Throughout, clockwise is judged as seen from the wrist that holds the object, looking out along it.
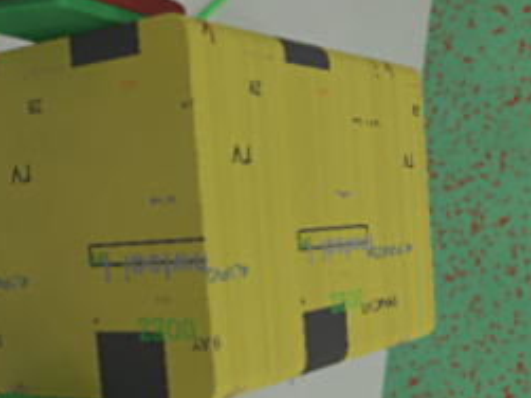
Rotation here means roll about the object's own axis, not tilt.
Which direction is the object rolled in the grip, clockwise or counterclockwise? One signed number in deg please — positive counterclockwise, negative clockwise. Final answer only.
5
